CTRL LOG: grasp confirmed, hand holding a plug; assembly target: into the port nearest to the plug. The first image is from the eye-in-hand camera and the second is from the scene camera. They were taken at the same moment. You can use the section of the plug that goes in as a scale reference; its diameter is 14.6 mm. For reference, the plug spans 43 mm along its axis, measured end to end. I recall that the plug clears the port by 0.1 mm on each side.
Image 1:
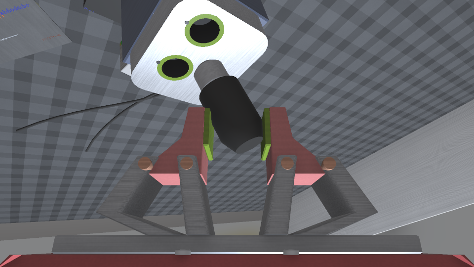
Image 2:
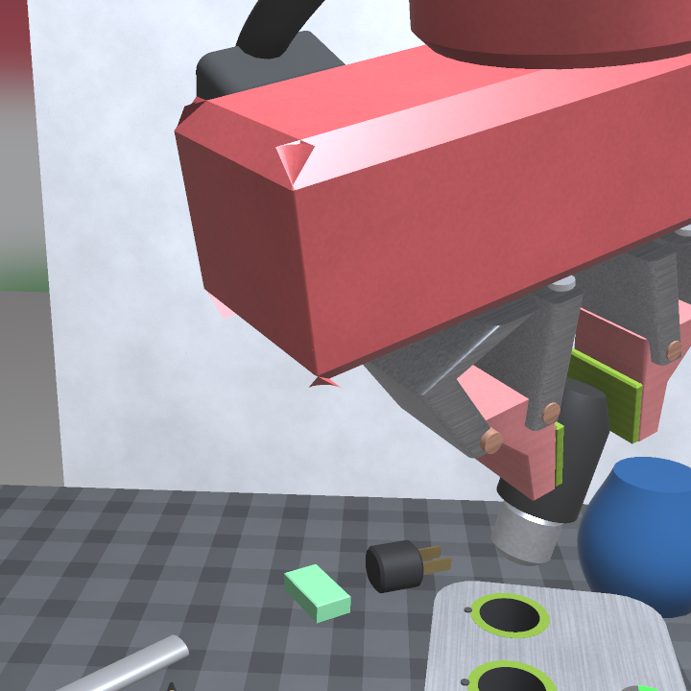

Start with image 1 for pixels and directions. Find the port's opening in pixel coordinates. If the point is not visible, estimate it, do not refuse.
(204, 31)
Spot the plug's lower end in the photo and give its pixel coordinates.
(206, 67)
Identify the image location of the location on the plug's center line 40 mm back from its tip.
(245, 138)
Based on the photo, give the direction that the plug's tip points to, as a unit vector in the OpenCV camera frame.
[-0.45, -0.82, 0.35]
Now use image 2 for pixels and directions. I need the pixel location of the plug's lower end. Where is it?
(517, 554)
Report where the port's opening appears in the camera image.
(509, 614)
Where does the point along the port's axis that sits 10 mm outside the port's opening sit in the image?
(512, 579)
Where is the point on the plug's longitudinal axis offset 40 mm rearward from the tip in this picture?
(573, 400)
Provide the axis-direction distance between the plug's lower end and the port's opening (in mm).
19.6 mm
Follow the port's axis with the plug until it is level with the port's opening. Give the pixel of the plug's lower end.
(512, 626)
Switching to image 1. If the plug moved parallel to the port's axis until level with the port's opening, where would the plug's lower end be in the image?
(200, 38)
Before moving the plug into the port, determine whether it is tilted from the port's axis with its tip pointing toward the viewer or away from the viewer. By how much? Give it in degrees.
toward, 6.9°
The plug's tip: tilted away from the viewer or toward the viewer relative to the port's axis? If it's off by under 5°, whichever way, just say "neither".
toward
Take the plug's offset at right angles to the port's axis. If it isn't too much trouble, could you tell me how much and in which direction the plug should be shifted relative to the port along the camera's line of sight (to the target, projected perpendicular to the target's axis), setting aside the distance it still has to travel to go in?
3.9 mm toward the camera
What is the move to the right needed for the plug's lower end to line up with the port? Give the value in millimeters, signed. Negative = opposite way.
3.1
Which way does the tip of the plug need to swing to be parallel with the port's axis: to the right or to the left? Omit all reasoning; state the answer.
right
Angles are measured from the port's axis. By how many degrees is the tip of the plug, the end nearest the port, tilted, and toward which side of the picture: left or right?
13.7° to the left
